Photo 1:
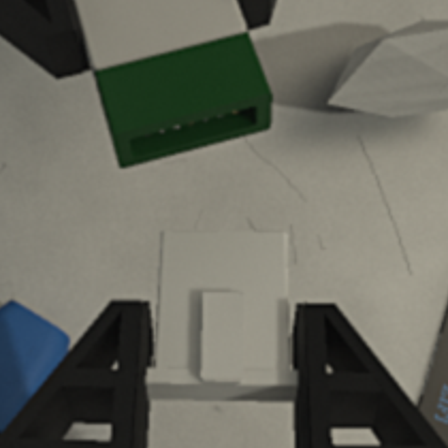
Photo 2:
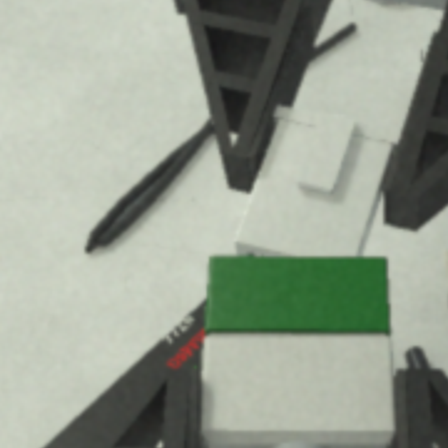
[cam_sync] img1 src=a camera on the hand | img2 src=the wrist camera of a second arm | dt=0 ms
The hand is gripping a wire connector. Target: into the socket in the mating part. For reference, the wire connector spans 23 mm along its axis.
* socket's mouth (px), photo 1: (194, 132)
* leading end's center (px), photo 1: (223, 238)
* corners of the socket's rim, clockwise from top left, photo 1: (128, 139), (257, 105), (257, 125), (132, 158)
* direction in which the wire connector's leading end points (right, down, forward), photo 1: [0.02, -0.84, 0.55]
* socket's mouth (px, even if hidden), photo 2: (298, 276)
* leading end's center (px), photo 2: (293, 264)
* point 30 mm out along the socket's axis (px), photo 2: (298, 95)
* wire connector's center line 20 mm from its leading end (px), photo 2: (334, 145)
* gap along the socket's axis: 0.0103 m
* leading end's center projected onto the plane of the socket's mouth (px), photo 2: (292, 329)
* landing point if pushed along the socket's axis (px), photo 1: (202, 176)
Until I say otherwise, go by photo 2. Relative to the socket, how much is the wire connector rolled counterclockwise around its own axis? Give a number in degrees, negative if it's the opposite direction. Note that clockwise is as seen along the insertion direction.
-3
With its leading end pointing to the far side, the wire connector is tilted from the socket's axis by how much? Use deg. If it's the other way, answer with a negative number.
8
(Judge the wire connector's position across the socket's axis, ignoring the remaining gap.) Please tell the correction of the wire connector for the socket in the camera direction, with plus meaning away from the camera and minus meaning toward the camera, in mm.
-12.1 mm
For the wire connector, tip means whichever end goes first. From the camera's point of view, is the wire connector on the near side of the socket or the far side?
The far side.
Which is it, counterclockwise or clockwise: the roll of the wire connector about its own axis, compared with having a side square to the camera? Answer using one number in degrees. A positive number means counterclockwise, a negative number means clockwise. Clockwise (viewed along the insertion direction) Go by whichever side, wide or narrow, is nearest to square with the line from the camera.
-12
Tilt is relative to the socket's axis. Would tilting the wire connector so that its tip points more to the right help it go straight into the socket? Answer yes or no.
yes
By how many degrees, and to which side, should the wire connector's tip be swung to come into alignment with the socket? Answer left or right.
17 degrees, right
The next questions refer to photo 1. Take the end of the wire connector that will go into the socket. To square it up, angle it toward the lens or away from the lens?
Toward the lens
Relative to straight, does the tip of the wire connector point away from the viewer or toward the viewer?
away
